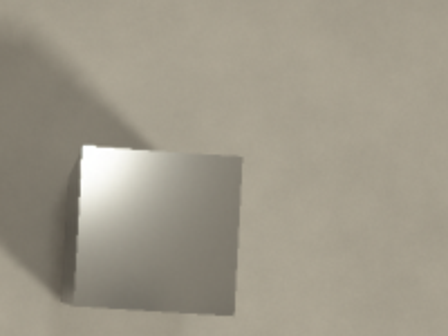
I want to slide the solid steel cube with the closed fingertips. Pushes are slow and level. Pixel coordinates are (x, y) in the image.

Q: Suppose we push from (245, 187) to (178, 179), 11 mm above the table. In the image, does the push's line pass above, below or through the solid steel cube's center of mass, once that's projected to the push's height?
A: Above it

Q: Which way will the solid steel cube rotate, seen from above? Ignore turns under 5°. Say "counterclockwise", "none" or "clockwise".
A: counterclockwise
